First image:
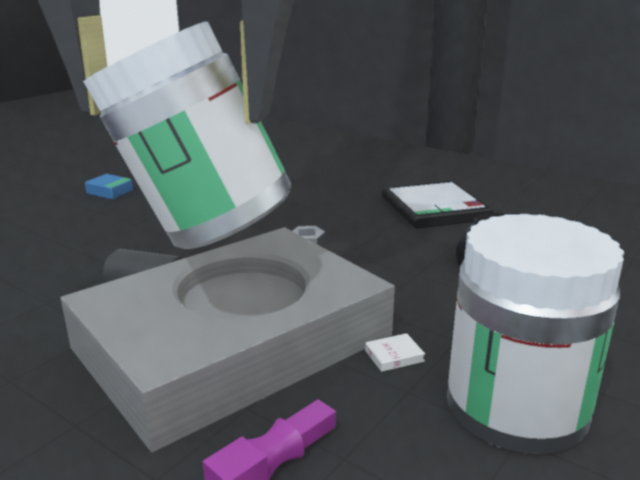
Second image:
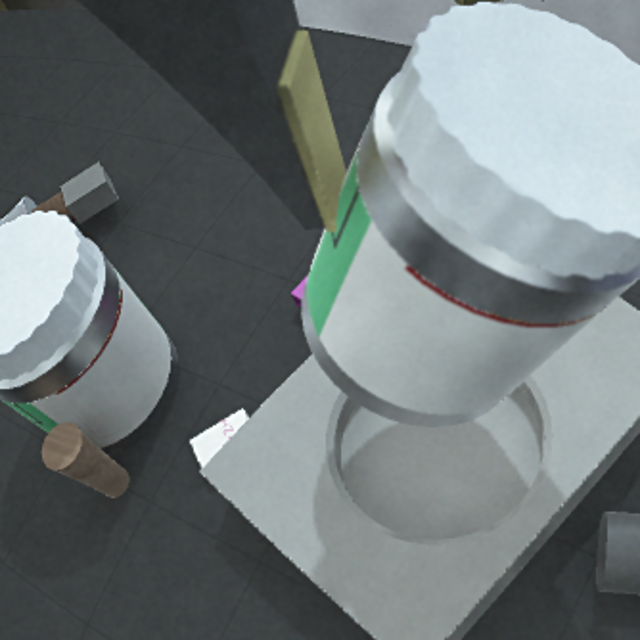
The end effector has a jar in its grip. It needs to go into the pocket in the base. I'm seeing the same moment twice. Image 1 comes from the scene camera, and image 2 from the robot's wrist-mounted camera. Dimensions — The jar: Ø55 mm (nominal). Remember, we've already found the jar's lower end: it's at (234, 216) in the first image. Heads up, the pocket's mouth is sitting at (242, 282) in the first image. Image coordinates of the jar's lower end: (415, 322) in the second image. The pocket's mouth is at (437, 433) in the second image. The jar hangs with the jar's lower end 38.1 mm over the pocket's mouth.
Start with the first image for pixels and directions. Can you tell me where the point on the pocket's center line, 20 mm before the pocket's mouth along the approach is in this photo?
(239, 242)
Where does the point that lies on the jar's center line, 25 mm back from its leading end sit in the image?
(206, 163)
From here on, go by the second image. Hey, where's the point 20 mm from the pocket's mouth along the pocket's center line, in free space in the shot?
(431, 403)
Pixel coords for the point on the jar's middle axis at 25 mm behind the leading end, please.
(455, 264)
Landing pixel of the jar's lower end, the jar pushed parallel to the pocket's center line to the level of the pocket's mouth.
(429, 392)
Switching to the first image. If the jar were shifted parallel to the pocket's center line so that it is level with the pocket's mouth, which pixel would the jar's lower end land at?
(239, 295)
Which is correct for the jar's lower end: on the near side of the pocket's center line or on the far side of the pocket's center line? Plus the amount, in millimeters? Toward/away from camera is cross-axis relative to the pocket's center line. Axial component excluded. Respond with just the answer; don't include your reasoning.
Near side, 12.9 mm
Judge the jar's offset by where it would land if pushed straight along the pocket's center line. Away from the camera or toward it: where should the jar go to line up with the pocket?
Away from it
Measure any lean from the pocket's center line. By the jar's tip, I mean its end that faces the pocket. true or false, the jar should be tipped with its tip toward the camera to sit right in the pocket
false
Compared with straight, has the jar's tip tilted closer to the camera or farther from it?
Closer to the camera.
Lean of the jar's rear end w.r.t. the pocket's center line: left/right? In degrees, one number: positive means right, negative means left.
-24
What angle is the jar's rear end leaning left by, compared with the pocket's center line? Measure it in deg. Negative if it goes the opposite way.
24
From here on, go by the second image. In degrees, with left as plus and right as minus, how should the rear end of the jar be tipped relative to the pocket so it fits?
+24°
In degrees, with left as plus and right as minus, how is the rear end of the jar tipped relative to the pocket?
-24°
